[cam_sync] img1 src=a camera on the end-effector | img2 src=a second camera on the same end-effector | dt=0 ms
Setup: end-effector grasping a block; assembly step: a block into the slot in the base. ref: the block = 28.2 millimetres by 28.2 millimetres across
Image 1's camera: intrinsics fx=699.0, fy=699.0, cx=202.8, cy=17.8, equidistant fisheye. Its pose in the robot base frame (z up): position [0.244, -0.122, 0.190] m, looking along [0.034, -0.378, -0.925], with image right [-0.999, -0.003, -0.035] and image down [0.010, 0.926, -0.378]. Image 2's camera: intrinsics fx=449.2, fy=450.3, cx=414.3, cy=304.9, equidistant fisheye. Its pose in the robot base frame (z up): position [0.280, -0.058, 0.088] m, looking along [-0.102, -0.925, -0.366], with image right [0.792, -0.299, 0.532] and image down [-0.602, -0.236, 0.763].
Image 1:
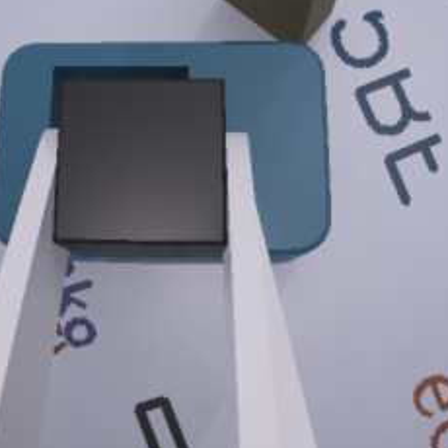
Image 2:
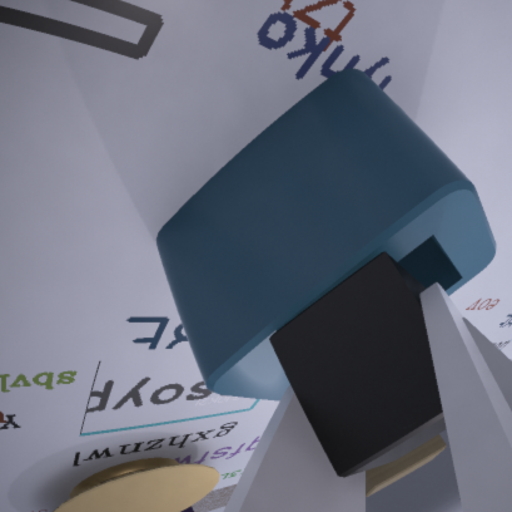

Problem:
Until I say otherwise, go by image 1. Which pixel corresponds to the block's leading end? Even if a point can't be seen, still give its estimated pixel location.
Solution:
[151, 190]
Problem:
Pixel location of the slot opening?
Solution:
[117, 133]
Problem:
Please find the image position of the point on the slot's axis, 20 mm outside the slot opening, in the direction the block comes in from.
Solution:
[100, 109]
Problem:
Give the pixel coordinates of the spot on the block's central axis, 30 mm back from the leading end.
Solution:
[140, 159]
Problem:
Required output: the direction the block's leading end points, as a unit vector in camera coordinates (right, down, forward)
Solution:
[-0.01, 0.41, 0.91]
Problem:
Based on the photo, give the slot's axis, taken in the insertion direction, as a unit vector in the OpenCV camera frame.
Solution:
[0.04, 0.38, 0.92]
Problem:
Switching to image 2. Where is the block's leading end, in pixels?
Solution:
[354, 309]
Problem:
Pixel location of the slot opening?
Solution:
[399, 297]
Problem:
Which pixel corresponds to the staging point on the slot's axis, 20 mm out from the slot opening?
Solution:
[446, 366]
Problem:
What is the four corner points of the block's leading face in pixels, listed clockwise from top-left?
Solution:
[272, 334], [381, 252], [422, 288], [334, 350]
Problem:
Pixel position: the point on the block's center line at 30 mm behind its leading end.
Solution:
[426, 432]
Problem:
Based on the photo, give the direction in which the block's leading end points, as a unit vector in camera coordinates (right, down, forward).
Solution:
[-0.51, -0.80, 0.33]
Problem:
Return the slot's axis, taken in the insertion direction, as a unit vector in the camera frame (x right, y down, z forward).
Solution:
[-0.53, -0.76, 0.37]
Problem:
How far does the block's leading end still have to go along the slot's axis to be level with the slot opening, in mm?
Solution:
1.1 mm
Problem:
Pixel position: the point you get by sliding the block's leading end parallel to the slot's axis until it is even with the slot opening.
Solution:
[351, 305]
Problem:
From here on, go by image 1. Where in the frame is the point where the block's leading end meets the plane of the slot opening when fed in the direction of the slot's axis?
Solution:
[152, 191]
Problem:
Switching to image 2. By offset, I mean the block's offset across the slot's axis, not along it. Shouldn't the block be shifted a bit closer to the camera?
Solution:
No
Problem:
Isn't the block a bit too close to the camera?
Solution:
Yes
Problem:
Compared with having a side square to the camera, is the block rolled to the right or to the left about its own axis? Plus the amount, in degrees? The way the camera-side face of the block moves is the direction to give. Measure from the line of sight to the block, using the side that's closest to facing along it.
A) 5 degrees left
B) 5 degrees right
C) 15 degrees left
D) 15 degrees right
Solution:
C
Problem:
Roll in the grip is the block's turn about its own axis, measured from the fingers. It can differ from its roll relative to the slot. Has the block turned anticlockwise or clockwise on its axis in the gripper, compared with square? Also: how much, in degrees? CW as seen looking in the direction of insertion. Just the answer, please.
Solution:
anticlockwise, 1 degree
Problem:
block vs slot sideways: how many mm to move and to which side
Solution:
9.9 mm, right
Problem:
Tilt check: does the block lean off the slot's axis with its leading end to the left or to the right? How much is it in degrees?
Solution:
right, 2 degrees
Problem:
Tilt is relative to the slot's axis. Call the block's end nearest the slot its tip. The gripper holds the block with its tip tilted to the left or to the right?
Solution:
The tip is tilted to the right.
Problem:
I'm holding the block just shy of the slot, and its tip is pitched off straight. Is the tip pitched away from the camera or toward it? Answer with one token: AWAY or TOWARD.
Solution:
TOWARD
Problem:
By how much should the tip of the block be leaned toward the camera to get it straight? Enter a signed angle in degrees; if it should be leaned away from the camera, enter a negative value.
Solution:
-2°
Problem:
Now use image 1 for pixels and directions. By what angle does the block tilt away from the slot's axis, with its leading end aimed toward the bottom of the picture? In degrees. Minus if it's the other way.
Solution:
2
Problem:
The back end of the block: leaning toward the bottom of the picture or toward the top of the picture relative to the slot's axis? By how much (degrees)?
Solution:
up, 2 degrees
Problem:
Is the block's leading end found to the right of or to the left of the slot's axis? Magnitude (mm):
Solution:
right, 7.7 mm
